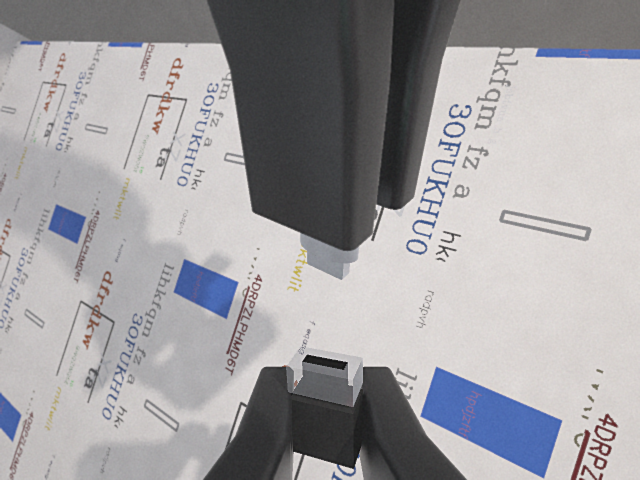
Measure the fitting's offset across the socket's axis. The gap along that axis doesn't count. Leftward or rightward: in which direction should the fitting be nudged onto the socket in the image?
Leftward
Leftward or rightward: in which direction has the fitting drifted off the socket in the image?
Rightward
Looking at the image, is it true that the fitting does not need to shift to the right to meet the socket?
Yes
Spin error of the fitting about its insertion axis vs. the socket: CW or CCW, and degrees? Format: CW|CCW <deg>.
CW 15.9
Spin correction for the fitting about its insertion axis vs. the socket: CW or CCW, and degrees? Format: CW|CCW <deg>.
CCW 15.9
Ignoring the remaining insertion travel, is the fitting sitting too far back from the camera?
Yes.
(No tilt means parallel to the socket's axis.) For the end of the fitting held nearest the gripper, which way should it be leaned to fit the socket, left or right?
left
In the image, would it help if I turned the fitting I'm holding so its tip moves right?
Yes
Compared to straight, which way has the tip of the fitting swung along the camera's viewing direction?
Away from the camera
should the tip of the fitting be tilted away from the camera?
no
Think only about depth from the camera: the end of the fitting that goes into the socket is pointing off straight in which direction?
Away from the camera
